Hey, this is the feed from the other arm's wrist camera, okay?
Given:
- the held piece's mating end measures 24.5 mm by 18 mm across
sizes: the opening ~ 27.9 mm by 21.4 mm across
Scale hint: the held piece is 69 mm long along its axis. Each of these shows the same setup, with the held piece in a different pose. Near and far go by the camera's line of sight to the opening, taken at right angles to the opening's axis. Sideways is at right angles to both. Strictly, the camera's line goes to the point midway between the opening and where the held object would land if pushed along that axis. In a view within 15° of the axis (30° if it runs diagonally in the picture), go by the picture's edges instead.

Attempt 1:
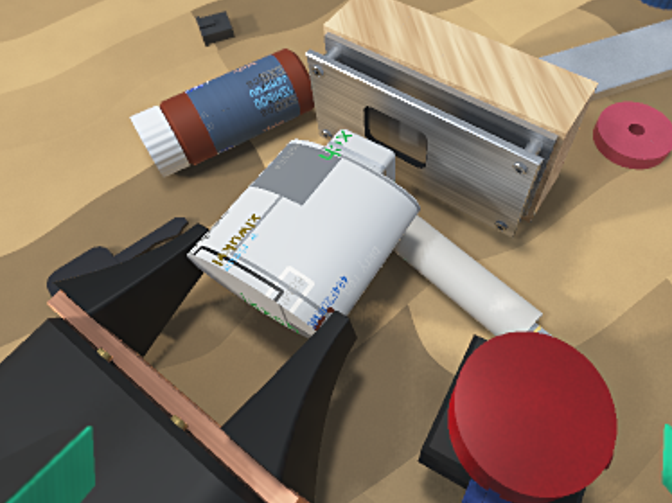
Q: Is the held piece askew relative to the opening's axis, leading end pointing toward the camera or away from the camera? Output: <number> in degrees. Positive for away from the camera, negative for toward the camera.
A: 1.6

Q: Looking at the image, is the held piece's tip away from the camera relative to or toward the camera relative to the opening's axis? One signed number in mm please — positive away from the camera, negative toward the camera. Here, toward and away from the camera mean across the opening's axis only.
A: 2

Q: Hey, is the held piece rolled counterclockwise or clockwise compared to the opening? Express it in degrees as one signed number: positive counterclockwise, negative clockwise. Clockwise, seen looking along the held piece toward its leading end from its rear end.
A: 1.0
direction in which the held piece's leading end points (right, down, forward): [0.53, -0.71, 0.46]
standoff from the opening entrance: 12 mm

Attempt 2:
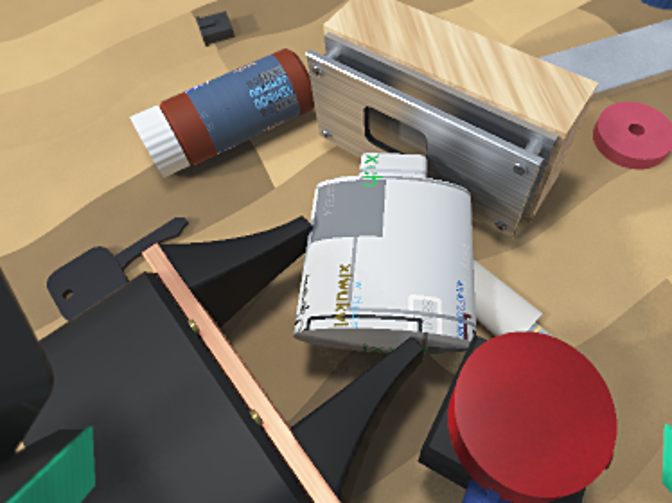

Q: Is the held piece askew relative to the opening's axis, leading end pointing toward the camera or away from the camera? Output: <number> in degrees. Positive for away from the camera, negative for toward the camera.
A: 14.1

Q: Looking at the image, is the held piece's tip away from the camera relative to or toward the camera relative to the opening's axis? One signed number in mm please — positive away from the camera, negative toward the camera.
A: 3

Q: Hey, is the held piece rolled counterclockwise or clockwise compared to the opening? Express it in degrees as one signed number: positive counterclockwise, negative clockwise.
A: 0.0
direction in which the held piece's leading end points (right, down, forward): [0.06, -0.83, 0.56]
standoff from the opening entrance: 9 mm

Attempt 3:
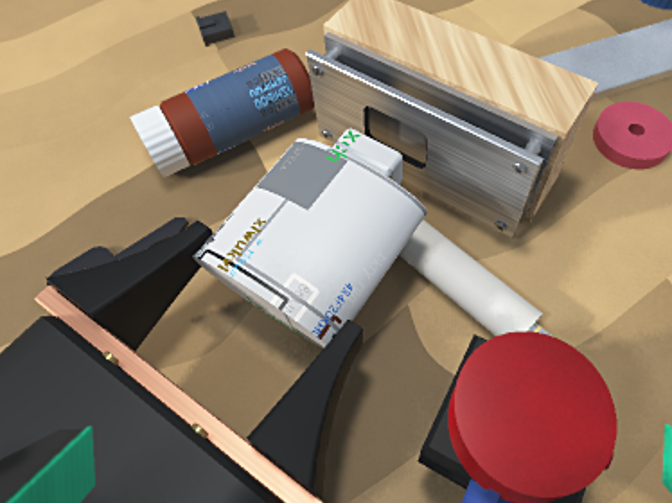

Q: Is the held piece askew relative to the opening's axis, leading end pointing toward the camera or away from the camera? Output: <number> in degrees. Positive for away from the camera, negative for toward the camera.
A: -2.2

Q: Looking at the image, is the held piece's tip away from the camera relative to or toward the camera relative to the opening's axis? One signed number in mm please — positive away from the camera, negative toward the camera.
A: -2

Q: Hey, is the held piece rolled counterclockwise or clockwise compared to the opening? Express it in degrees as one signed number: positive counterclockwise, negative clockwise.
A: -0.8
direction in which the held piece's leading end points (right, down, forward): [0.55, -0.73, 0.40]
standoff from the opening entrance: 12 mm

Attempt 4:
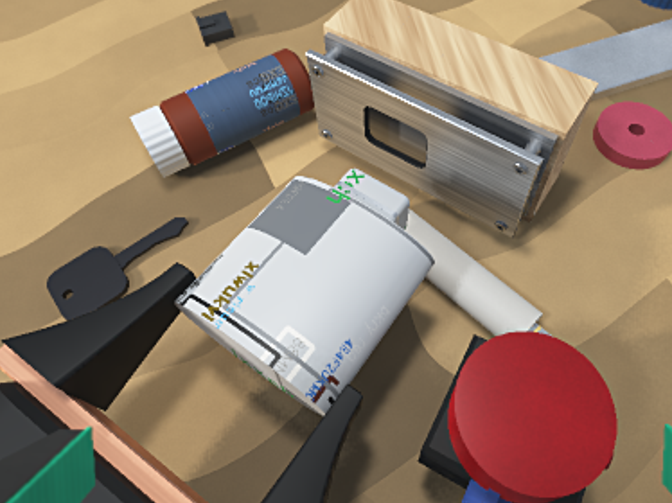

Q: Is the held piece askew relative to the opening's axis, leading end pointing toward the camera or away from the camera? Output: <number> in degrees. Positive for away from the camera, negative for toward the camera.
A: 2.4

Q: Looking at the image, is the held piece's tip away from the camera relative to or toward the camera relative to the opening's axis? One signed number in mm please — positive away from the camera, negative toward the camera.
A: -10

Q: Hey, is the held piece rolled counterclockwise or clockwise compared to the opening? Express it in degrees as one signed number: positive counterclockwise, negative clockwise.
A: -0.9
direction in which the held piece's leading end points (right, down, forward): [0.56, -0.68, 0.47]
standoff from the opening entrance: 29 mm
